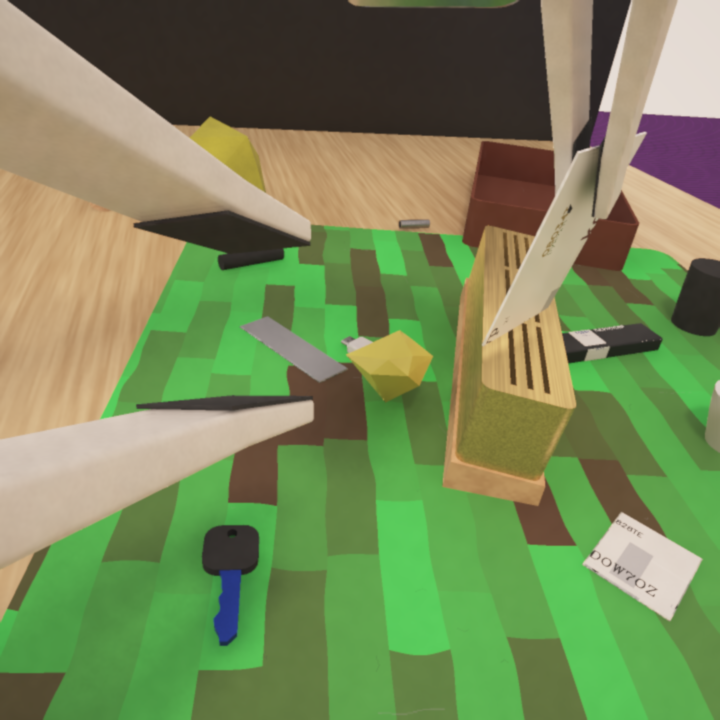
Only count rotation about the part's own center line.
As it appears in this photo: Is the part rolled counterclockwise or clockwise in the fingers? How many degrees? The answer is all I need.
clockwise, 12°

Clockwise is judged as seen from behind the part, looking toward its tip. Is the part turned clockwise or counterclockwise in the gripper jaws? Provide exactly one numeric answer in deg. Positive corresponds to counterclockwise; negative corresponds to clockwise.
-12

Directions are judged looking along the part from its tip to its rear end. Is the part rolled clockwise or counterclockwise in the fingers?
counterclockwise
